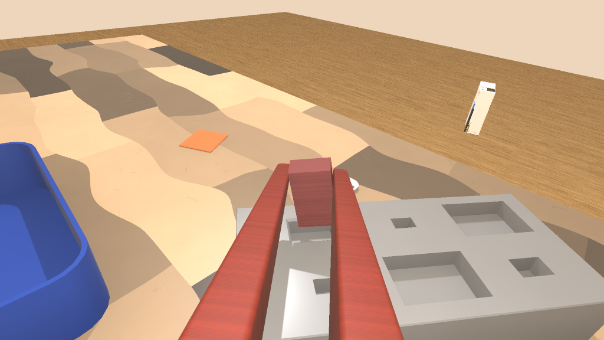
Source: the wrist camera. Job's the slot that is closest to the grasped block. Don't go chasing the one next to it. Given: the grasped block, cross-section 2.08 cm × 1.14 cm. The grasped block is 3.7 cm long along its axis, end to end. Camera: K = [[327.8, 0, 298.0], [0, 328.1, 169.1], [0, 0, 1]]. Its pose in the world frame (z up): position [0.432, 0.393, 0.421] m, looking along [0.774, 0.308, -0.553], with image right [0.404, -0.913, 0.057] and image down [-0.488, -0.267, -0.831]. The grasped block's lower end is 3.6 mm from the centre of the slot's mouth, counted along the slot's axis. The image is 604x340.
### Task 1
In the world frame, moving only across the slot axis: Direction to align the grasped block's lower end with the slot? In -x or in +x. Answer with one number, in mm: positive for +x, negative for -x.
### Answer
-4.8

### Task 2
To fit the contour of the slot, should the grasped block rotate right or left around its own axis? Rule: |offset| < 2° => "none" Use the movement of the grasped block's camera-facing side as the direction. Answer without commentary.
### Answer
right

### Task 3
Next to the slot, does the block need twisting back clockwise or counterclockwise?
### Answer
counterclockwise

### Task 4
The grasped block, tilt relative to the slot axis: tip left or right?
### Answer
right

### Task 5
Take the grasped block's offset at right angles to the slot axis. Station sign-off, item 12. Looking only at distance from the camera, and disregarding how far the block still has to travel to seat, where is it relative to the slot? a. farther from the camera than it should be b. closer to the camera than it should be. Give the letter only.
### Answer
a

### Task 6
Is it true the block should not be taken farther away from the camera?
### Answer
Yes

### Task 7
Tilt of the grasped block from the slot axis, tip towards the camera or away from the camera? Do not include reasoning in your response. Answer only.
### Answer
away

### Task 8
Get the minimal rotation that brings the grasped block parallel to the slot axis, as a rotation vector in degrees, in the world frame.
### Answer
[10, 7, 0]

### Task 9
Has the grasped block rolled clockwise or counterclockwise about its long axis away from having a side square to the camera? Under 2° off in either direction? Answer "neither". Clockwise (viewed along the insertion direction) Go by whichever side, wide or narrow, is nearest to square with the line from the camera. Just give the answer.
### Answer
clockwise

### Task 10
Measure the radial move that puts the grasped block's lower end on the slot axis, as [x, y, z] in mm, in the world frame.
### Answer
[-4.8, 0.7, 0.0]
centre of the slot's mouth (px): (313, 228)
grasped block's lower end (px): (317, 219)
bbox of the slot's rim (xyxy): [288, 217, 339, 241]
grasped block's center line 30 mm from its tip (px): (311, 176)
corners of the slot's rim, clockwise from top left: (288, 220), (332, 217), (339, 237), (292, 241)
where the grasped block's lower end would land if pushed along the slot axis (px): (317, 223)
